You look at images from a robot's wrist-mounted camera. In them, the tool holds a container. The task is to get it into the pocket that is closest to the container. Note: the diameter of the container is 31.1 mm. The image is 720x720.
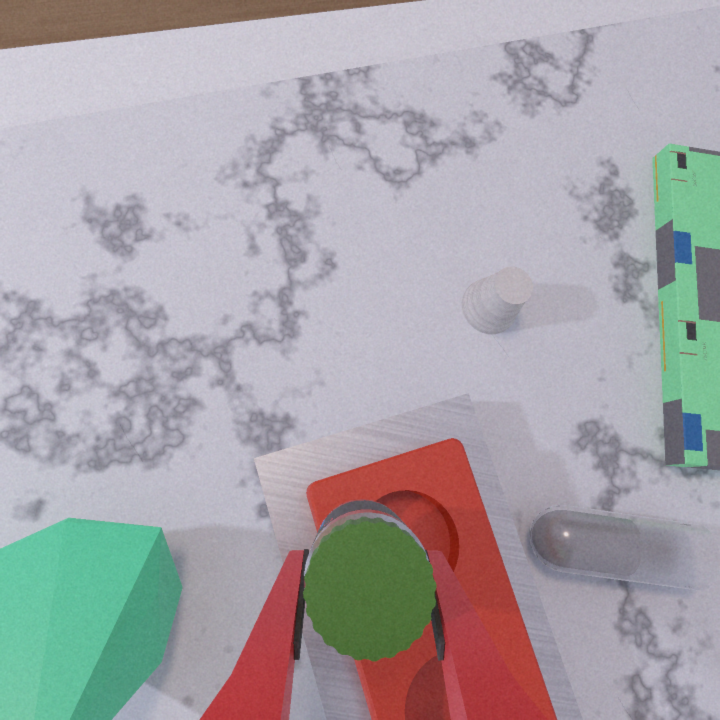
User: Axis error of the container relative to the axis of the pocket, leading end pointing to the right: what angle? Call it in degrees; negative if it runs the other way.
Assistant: 7.1
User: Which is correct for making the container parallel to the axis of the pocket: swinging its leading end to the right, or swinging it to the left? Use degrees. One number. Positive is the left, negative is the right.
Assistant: 7.1
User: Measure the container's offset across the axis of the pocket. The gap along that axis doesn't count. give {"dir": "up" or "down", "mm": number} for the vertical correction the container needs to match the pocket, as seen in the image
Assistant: {"dir": "down", "mm": 1.0}
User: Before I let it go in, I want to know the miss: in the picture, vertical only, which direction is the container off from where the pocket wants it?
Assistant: Up
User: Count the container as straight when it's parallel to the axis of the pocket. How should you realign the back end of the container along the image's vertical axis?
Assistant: Tilt it up
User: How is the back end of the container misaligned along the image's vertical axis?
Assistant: Tilted down
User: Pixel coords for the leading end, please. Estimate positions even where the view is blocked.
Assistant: x=361, y=545
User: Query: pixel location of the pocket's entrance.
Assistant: x=407, y=545
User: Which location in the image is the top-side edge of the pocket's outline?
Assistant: x=406, y=490
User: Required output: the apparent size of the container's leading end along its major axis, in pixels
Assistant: 83 px
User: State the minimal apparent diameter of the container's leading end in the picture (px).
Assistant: 79 px
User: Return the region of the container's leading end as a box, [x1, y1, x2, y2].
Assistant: [322, 505, 401, 587]
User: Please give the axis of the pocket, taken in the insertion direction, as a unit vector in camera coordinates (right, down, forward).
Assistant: [-0.14, 0.22, 0.97]
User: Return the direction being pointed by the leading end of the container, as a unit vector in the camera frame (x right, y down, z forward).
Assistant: [-0.01, 0.17, 0.99]
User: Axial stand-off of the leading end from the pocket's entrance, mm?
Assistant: Unclear when looking along the axis: about 6 to 30 mm. A look from the side would help.
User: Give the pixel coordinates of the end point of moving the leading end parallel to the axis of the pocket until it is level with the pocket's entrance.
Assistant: x=356, y=542
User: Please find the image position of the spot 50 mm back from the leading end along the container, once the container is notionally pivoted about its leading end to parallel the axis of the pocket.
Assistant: x=390, y=561
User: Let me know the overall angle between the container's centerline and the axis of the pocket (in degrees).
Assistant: 7.8°
